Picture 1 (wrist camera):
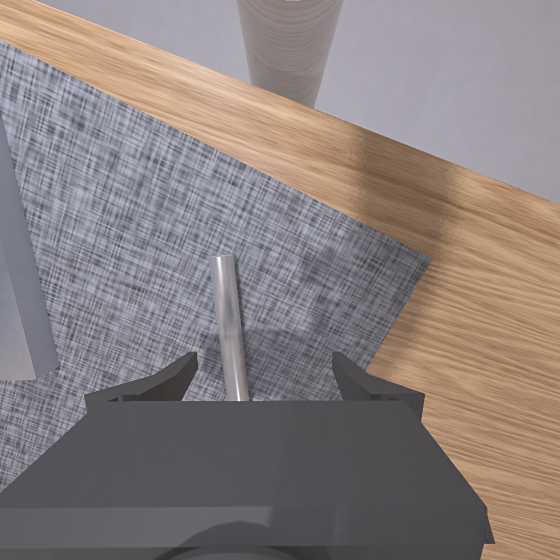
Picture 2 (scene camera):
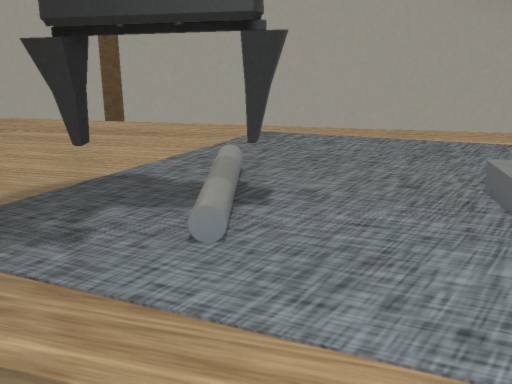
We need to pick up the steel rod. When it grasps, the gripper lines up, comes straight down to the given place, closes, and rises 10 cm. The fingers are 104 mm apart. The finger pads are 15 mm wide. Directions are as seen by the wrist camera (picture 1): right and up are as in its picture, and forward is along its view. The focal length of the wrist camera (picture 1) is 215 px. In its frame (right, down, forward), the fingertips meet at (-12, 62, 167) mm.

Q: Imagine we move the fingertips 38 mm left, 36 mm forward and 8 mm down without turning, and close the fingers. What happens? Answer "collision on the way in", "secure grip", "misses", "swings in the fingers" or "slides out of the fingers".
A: secure grip
